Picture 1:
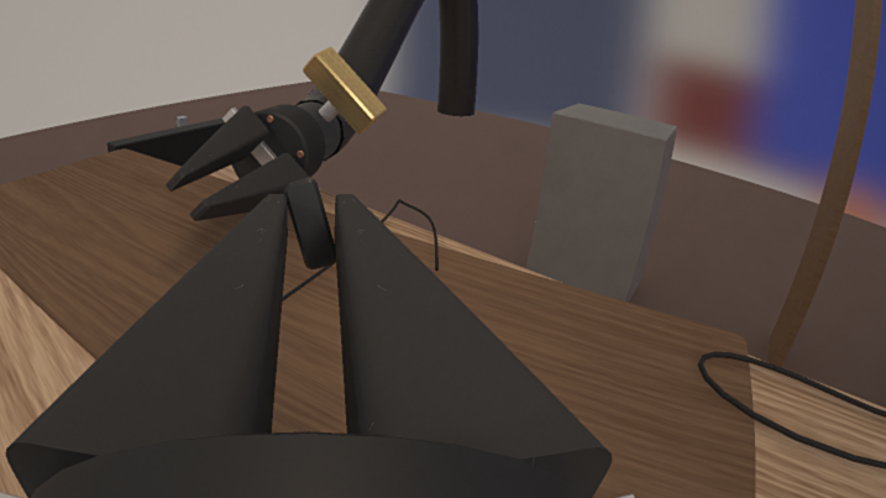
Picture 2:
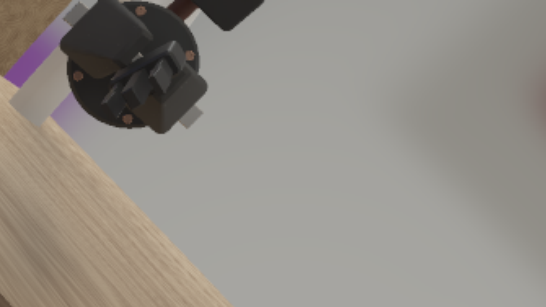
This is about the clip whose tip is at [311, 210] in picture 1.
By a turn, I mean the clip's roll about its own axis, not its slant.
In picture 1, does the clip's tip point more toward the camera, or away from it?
away

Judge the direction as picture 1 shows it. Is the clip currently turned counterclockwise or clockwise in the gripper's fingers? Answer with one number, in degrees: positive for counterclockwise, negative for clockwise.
16

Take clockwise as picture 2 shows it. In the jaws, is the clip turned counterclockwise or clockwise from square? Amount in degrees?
16° clockwise

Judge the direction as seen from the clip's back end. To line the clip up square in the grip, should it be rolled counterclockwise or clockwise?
clockwise

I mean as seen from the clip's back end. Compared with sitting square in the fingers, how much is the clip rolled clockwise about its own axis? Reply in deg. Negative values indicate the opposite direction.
-16

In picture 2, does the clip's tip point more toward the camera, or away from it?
toward
